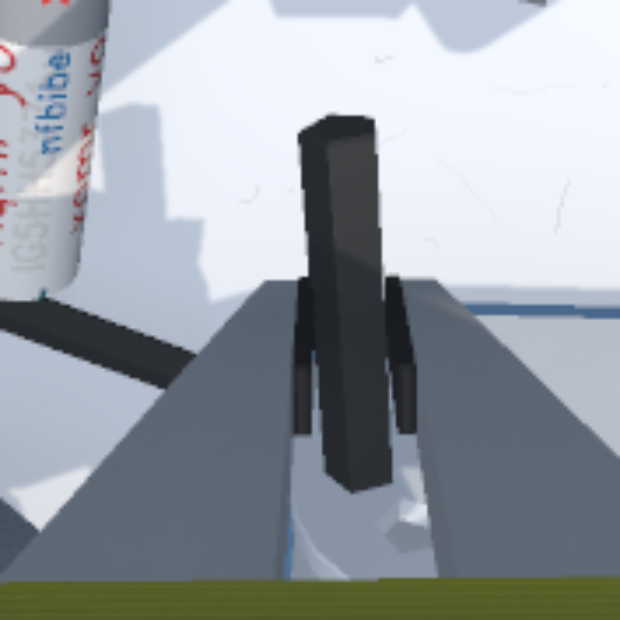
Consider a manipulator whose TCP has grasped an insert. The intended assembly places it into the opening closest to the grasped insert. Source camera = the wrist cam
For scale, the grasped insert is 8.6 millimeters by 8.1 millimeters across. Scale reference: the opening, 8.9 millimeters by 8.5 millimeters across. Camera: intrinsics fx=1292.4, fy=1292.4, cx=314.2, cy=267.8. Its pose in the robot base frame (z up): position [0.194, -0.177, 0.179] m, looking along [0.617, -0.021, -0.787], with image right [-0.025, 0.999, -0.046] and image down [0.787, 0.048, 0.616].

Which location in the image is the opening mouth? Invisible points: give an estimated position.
(412, 525)
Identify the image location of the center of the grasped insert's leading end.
(362, 473)
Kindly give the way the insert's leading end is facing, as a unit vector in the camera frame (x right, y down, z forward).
[0.07, 0.88, 0.47]
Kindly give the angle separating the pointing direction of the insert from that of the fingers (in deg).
78°
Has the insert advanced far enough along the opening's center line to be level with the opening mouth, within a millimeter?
No
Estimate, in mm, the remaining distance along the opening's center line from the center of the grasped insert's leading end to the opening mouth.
8 mm
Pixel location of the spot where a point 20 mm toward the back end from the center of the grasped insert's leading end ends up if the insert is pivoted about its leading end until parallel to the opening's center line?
(365, 349)
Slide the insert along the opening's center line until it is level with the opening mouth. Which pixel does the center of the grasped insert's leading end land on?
(360, 517)
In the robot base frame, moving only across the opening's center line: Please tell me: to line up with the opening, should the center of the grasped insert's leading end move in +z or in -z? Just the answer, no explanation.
+z
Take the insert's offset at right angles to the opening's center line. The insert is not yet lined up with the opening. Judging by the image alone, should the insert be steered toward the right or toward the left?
Toward the right
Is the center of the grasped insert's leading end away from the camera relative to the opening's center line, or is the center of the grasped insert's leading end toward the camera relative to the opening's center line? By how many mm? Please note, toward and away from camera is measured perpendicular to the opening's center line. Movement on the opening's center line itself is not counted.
Away, 1 mm
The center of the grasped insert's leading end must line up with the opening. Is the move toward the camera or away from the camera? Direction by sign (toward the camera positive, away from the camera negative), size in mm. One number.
1
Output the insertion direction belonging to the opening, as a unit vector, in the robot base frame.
[1.00, 0.03, 0.00]
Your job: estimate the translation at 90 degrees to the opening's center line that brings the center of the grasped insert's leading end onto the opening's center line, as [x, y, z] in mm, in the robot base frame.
[-0.2, 6.4, 1.1]
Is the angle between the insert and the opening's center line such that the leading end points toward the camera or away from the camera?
Toward
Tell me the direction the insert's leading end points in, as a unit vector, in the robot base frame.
[0.98, 0.10, 0.17]
